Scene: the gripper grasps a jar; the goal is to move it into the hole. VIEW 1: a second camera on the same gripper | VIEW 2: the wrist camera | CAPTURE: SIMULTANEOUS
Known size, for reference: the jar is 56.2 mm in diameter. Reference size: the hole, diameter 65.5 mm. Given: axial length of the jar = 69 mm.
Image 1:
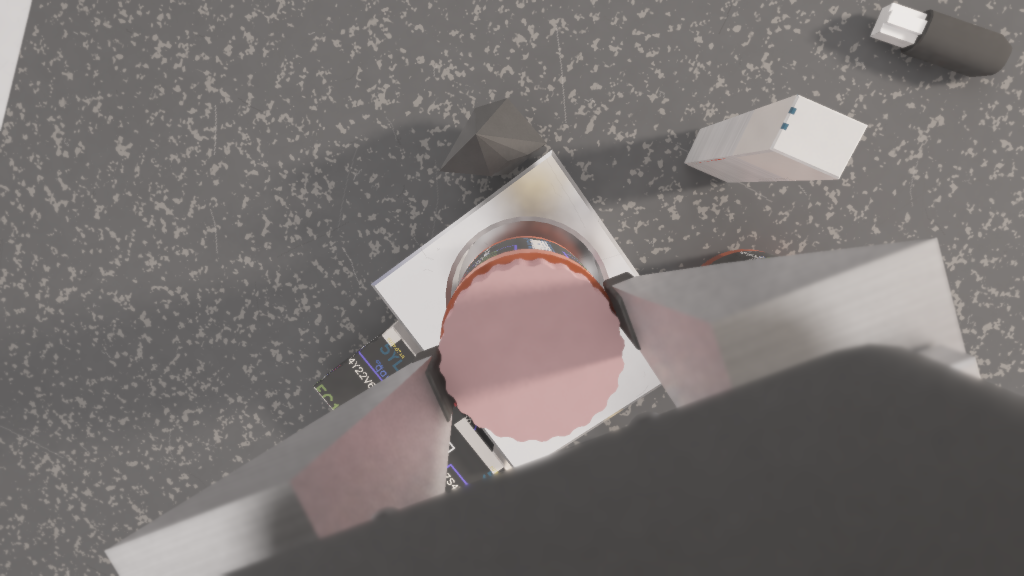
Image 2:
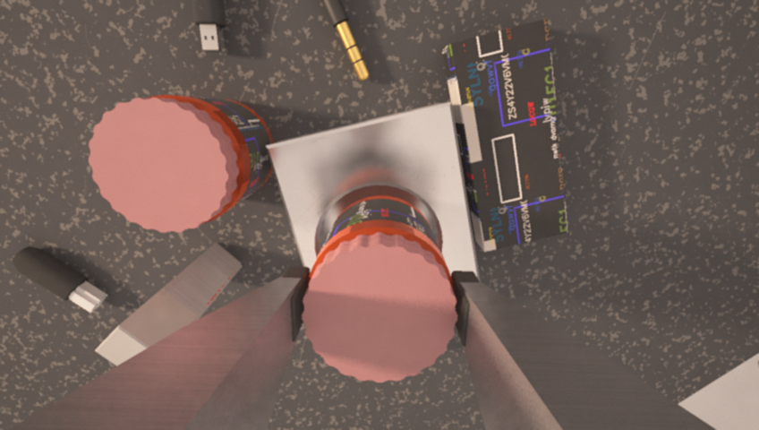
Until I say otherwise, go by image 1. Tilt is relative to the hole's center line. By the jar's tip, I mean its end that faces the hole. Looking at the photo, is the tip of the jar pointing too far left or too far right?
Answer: It's pointing too far left.
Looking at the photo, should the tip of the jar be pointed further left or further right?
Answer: It should be pointed further right.
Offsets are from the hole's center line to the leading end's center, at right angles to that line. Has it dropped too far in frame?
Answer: Yes
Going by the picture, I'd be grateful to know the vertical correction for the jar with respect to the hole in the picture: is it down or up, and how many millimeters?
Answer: Up, 0.9 mm
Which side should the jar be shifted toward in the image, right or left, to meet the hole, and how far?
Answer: Right, 0.9 mm
